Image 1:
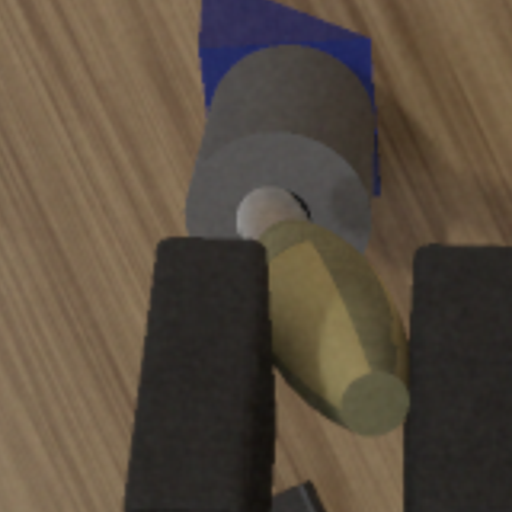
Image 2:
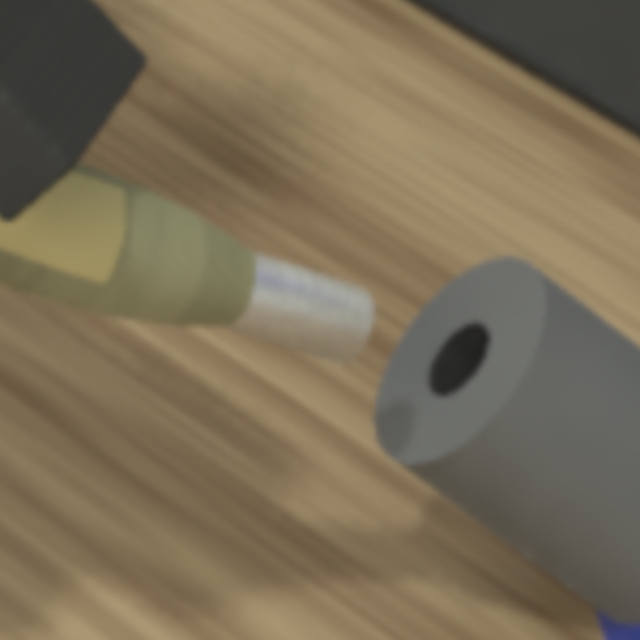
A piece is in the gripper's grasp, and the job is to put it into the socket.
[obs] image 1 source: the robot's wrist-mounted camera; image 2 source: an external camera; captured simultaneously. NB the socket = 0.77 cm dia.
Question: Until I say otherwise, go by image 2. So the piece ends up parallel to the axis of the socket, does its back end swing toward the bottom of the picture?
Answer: No

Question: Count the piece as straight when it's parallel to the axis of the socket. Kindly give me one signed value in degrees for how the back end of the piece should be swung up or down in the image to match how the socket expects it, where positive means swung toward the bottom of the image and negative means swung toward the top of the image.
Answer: -16°
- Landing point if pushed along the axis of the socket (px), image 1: (277, 162)
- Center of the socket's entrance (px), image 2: (459, 359)
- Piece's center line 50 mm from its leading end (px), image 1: (373, 402)
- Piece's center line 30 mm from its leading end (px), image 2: (60, 230)
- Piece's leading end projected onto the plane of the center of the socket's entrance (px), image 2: (466, 410)
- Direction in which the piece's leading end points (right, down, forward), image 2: [0.87, 0.33, 0.37]
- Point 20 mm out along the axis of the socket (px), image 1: (265, 303)
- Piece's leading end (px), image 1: (268, 218)
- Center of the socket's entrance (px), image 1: (278, 219)
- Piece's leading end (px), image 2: (352, 326)

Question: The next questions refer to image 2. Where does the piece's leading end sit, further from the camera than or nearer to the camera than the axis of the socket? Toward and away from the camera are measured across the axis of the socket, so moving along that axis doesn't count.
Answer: Nearer

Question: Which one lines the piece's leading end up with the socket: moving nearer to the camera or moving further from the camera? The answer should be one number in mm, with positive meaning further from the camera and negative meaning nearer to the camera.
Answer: 6.3
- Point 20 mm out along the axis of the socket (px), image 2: (300, 241)

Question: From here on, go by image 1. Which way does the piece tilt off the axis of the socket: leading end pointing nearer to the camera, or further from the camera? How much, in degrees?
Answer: Further, 11 degrees

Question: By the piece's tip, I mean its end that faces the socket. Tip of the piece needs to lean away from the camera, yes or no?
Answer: No
